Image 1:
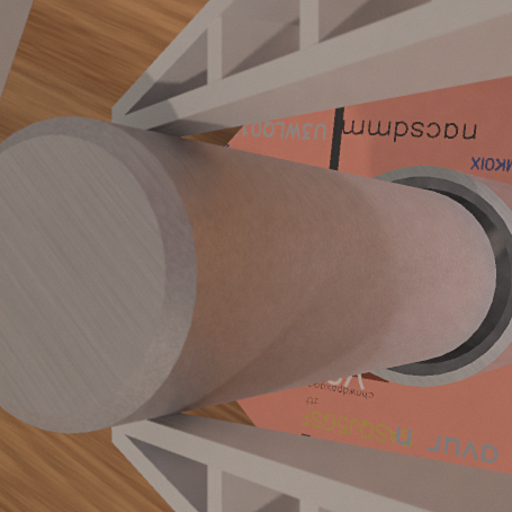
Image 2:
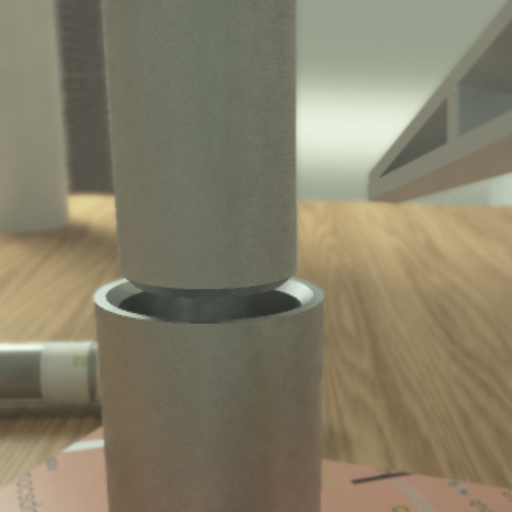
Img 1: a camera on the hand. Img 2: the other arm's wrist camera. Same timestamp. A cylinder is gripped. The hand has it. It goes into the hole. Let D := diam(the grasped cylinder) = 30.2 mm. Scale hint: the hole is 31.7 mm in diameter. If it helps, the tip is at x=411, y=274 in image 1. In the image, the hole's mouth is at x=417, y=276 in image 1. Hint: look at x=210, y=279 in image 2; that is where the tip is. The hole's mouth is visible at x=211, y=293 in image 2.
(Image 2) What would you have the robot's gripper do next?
It's lined up and straight, so slide it straight in.
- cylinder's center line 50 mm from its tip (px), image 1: x=291, y=274
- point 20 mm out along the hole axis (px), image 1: x=377, y=277
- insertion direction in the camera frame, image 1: [0.55, -0.01, 0.83]
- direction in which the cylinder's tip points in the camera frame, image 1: [0.55, 0.00, 0.83]
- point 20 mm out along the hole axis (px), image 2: x=208, y=177
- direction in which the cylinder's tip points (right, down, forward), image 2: [-0.03, 0.95, 0.32]
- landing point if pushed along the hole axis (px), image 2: x=210, y=293
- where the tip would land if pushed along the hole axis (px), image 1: x=416, y=274
